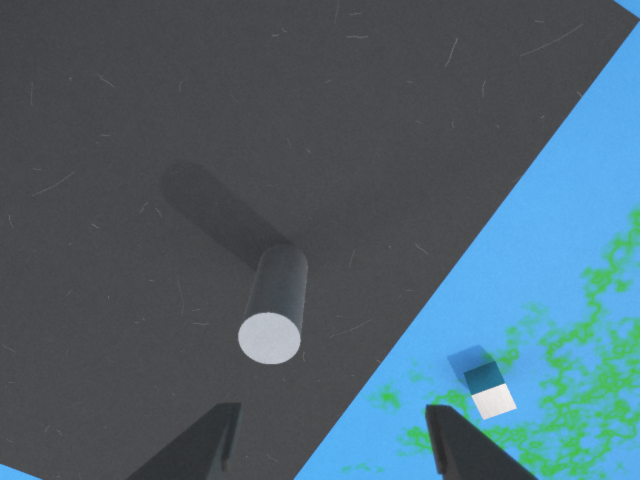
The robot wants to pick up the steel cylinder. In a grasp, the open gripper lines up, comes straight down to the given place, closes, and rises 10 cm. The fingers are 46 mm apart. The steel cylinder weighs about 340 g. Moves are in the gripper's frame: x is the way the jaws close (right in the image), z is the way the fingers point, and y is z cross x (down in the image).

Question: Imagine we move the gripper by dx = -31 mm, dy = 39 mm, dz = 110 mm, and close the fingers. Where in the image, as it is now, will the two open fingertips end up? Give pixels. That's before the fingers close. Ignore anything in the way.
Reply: (221, 307) and (316, 307)

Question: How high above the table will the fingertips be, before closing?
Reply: 51 mm

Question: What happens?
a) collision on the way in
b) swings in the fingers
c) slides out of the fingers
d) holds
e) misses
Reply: d
